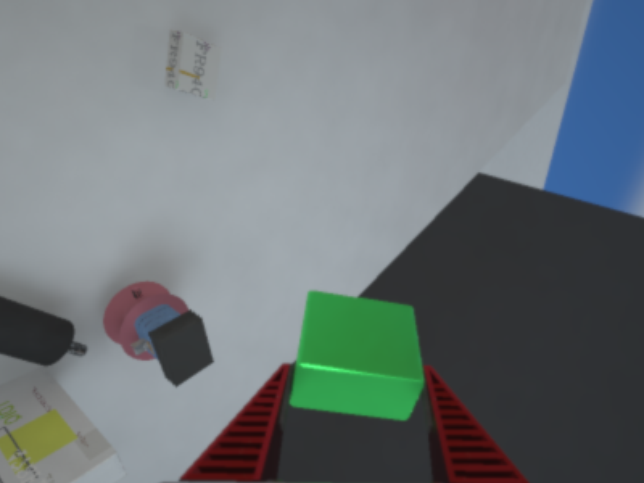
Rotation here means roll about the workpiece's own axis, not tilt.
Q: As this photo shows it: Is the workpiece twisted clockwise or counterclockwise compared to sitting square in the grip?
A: Clockwise

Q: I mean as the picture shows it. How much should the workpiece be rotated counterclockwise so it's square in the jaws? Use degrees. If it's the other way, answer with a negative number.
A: 10.6
